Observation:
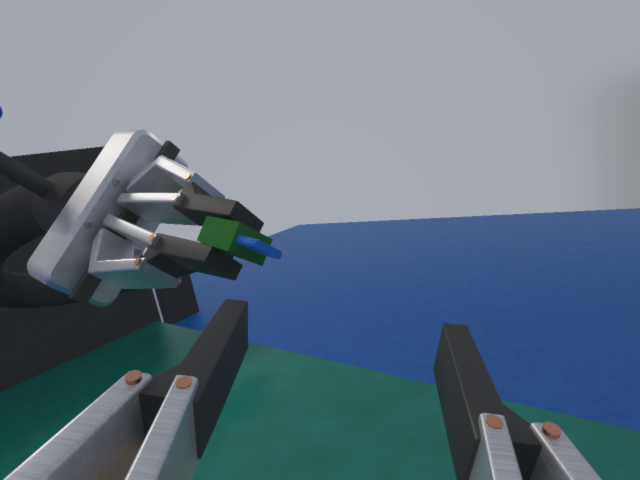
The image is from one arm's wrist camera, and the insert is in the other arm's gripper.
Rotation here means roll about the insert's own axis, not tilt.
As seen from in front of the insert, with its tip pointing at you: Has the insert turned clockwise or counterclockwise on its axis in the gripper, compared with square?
counterclockwise
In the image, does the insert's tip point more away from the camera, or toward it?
toward
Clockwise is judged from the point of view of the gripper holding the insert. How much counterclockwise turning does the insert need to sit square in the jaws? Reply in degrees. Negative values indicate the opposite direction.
9
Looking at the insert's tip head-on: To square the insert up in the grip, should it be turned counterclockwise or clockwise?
clockwise
